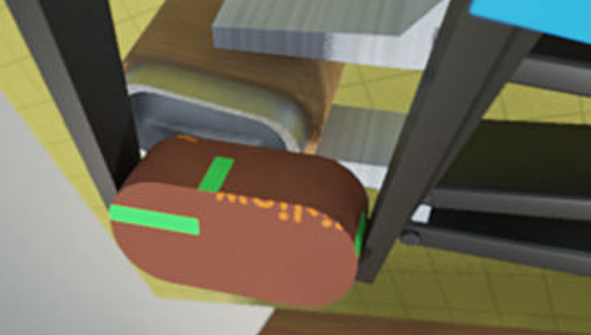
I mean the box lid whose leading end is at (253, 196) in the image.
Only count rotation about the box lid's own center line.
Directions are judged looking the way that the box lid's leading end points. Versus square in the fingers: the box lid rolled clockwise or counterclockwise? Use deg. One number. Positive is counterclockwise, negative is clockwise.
7
